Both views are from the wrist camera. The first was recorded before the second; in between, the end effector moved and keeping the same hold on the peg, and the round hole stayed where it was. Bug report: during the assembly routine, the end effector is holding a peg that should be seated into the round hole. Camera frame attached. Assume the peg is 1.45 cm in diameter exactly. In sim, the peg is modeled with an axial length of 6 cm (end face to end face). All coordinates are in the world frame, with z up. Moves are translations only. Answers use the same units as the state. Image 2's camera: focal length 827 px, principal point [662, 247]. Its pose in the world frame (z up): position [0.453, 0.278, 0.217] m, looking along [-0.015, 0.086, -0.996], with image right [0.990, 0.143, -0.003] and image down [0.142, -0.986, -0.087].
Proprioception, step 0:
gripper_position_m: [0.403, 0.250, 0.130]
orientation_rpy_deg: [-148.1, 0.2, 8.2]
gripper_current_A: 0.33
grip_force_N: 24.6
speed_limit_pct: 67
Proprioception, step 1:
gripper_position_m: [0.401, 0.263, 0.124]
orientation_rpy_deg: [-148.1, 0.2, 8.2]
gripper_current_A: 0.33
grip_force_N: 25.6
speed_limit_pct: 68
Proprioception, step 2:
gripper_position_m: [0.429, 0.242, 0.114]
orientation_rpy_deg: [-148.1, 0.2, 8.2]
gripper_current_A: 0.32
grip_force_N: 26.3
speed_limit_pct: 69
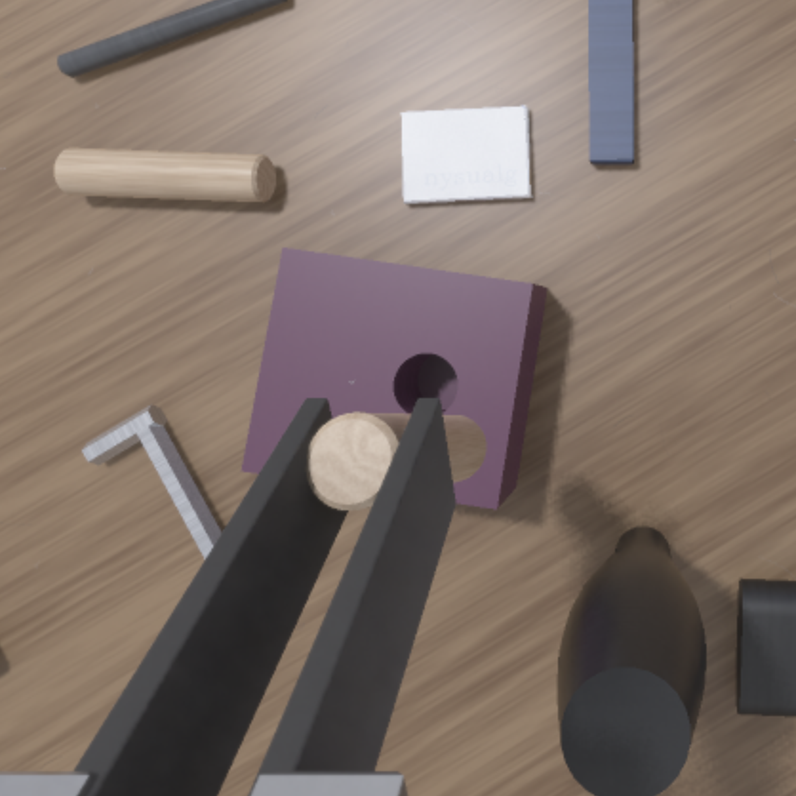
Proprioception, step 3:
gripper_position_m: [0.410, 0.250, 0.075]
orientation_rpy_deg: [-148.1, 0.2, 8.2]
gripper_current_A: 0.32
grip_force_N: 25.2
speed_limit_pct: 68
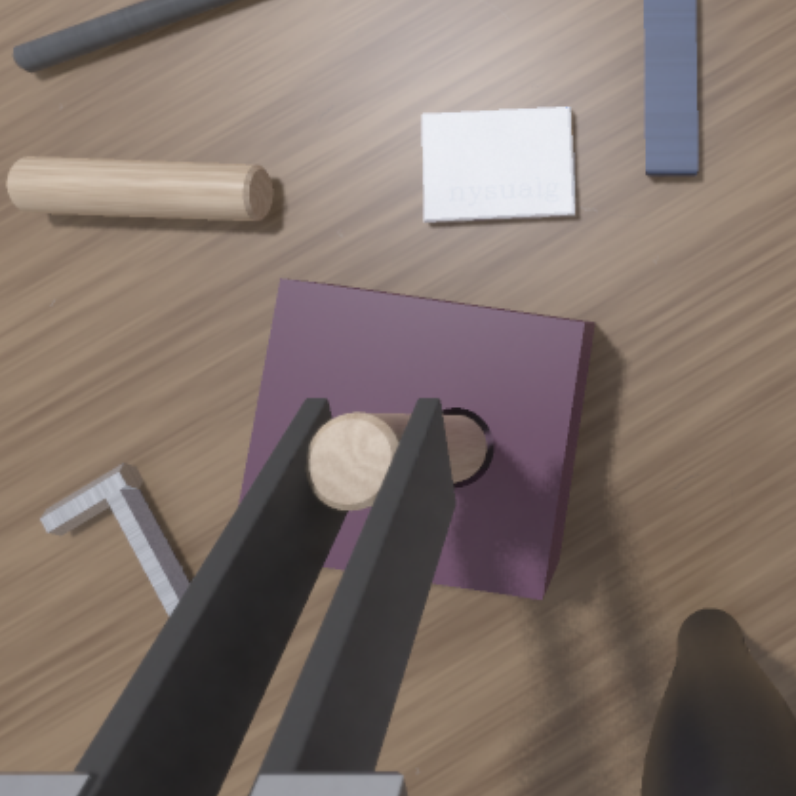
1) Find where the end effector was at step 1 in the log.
[0.401, 0.263, 0.124]
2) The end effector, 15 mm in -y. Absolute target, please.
[0.410, 0.235, 0.075]
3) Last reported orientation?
[-148.1, 0.2, 8.2]
